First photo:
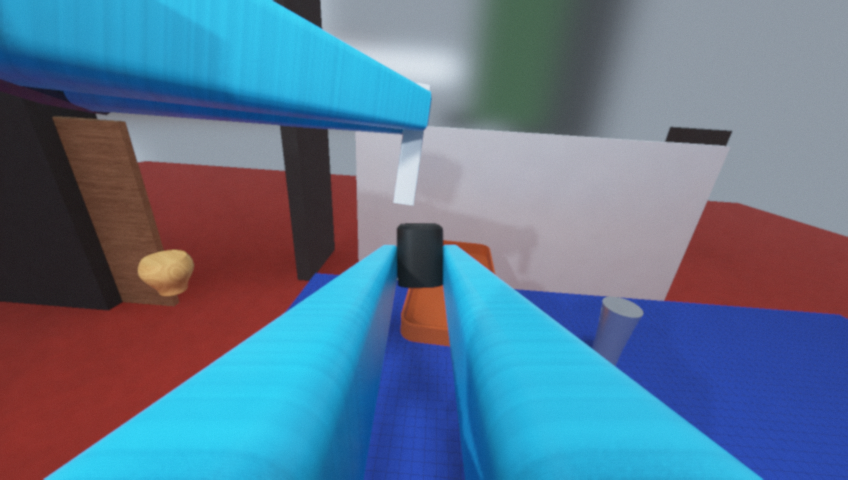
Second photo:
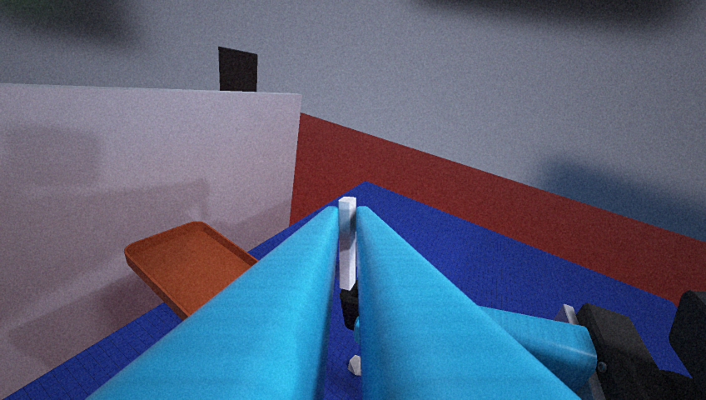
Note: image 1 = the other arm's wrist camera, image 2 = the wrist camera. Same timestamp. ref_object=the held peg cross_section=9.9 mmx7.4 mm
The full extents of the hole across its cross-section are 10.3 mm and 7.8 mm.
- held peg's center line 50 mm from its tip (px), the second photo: (347, 209)
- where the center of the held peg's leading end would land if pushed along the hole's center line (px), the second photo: (349, 296)
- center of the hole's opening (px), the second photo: (359, 291)
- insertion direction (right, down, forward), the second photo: [0.11, 0.91, 0.39]
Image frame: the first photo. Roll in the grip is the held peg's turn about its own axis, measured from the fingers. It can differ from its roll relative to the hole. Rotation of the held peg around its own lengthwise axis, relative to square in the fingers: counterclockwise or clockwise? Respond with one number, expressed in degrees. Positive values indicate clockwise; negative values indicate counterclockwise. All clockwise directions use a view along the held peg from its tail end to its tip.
20
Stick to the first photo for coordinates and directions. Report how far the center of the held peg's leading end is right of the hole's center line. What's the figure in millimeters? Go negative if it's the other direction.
-5.9
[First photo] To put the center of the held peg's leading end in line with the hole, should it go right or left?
right
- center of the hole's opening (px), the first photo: (415, 223)
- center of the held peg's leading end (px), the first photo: (403, 203)
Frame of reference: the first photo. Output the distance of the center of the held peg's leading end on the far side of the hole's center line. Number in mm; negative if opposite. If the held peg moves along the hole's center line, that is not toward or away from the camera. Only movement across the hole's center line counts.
4.6
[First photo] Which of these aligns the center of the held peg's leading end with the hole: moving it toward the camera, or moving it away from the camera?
toward
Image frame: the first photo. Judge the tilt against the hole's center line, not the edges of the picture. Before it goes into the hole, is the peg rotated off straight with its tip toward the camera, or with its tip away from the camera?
It's rotated with its tip away from the camera.
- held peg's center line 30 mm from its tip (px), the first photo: (411, 142)
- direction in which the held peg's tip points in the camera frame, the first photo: [-0.15, 0.98, 0.14]
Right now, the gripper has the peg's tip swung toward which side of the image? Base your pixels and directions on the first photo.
Left
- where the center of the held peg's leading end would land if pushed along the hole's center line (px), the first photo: (403, 223)
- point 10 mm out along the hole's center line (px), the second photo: (357, 279)
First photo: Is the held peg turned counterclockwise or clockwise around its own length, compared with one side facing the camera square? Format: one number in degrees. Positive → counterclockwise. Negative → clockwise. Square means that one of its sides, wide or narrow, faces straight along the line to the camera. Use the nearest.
3
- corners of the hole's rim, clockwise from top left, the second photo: (356, 285), (367, 287), (362, 298), (350, 296)
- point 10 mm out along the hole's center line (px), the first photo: (415, 203)
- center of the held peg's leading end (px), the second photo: (347, 284)
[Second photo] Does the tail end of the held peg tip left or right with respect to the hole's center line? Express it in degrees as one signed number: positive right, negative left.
7
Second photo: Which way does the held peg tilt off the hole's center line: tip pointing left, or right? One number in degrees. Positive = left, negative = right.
7
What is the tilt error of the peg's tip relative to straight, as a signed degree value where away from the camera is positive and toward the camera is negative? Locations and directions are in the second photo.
-6°
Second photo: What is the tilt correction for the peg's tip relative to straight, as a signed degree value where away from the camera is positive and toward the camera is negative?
+6°
